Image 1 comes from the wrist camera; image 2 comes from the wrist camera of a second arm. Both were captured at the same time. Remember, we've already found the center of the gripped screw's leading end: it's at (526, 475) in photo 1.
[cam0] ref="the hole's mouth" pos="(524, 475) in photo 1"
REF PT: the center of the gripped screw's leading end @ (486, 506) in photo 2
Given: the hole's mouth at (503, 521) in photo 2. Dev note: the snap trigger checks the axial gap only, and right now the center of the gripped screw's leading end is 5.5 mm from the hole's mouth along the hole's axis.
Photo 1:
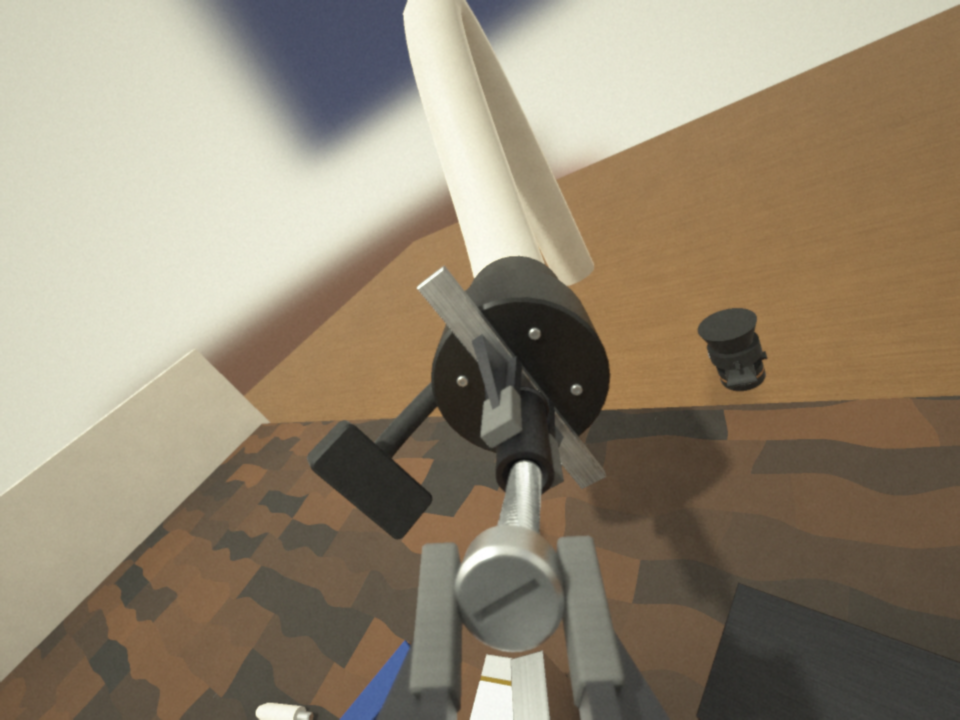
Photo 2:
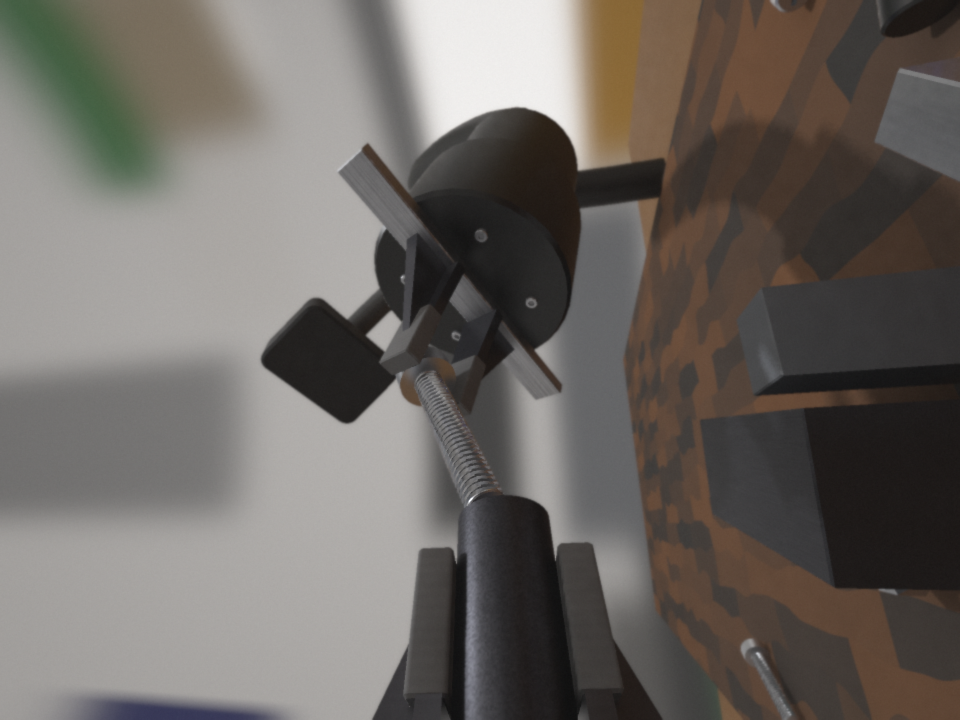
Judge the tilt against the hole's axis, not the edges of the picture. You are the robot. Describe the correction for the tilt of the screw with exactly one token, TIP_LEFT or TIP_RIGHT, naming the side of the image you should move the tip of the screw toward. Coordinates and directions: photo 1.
TIP_LEFT
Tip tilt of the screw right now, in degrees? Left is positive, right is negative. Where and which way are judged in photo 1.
-4°
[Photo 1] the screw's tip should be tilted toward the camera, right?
yes
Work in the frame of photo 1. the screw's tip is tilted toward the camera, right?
no
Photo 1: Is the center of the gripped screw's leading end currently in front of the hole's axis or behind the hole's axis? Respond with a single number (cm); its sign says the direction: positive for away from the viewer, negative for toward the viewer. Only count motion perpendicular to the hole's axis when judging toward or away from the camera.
-0.5
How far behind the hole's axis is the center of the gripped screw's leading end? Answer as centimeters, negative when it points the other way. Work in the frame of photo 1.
-0.5
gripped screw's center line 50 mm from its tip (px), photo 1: (514, 557)
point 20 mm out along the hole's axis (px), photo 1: (527, 521)
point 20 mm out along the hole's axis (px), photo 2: (499, 448)
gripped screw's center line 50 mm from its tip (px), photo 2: (432, 391)
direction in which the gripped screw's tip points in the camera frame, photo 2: [0.33, 0.46, -0.82]
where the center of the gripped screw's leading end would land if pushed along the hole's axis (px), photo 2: (487, 529)
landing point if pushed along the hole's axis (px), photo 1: (525, 464)
